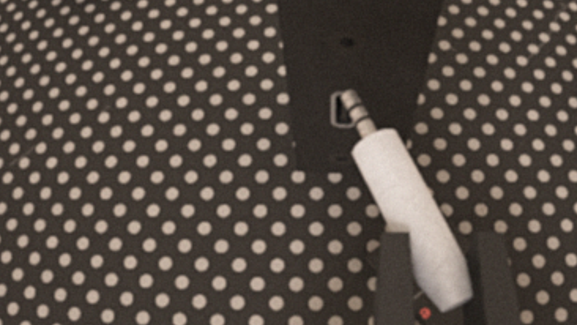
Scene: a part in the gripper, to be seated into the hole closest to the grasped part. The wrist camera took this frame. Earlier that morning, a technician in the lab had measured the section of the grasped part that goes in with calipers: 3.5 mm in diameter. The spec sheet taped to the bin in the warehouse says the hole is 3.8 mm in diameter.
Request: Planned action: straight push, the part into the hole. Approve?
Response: No. Swing the part's back end 27° left, pivoting on its leading end. Then push it straight in.
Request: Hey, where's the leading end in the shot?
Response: (347, 93)
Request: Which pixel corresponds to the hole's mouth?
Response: (347, 42)
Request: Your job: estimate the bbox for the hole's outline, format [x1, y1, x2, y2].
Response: [339, 37, 355, 47]
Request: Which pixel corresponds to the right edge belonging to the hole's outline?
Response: (355, 42)
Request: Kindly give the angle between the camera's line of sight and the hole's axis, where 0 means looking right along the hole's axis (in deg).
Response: 53
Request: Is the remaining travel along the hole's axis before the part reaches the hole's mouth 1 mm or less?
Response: No
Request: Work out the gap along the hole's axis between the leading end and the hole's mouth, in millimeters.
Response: 14.2
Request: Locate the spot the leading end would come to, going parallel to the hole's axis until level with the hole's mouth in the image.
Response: (349, 42)
